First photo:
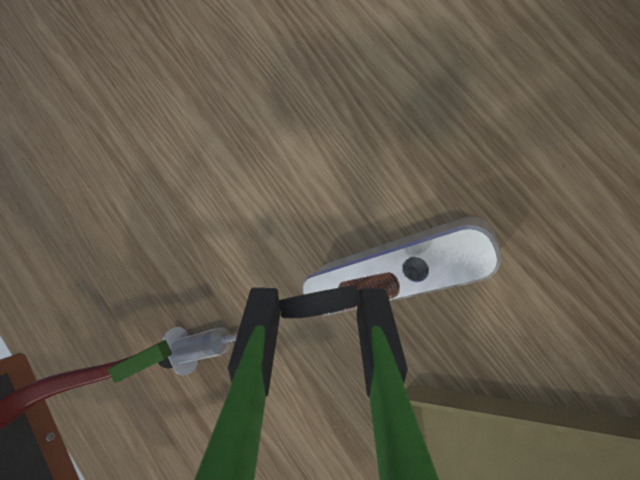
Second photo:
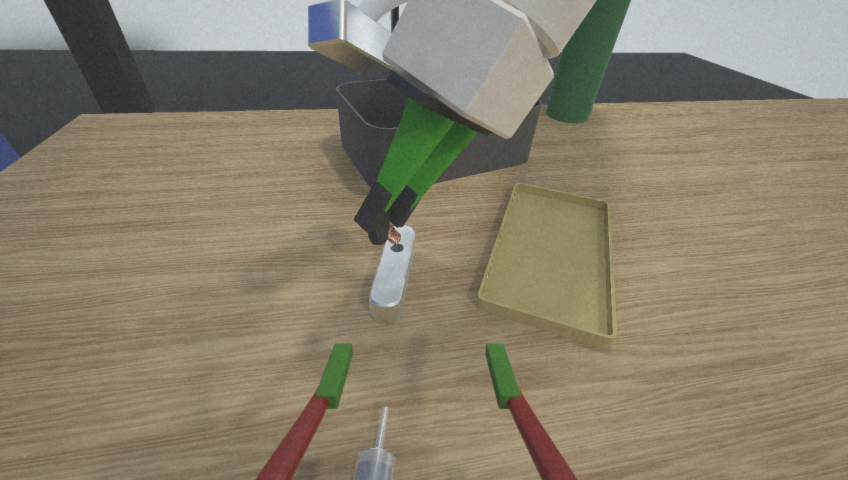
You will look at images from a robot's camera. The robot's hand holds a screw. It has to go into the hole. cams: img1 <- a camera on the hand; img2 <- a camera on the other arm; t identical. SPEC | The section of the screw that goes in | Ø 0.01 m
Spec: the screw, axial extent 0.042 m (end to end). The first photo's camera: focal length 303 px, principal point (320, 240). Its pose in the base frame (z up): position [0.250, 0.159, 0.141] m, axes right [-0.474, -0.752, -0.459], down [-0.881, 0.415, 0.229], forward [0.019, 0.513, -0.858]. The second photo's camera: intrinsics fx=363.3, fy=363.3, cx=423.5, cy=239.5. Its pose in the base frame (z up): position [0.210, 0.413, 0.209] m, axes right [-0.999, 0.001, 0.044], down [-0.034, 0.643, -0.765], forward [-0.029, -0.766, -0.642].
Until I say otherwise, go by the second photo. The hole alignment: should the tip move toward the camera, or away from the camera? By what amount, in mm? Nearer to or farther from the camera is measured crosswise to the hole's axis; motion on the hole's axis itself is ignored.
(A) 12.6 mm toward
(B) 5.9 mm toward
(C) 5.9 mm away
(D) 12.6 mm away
C
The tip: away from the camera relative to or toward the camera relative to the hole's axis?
toward
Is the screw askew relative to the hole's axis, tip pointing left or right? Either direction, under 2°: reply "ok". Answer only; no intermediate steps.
right
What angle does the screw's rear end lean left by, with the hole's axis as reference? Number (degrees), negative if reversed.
19.8
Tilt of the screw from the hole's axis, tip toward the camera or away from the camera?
away
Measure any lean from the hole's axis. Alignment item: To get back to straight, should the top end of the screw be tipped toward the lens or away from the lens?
The top end should be tipped 28.1° away from the lens.
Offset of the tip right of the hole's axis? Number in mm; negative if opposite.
-1.5
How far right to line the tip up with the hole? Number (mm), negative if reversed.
1.5
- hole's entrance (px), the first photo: (414, 269)
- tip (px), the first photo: (391, 284)
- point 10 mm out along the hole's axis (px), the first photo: (409, 277)
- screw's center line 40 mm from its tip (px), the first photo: (294, 307)
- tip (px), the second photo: (395, 238)
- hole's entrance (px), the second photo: (397, 247)
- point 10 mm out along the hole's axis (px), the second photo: (397, 237)
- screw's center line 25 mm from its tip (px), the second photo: (382, 225)
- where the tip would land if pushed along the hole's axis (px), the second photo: (395, 252)
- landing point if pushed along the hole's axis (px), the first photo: (400, 272)
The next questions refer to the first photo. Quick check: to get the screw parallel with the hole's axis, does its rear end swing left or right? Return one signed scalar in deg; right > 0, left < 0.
33.9
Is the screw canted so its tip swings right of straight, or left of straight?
Right
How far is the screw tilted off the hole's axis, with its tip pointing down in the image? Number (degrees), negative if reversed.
0.9
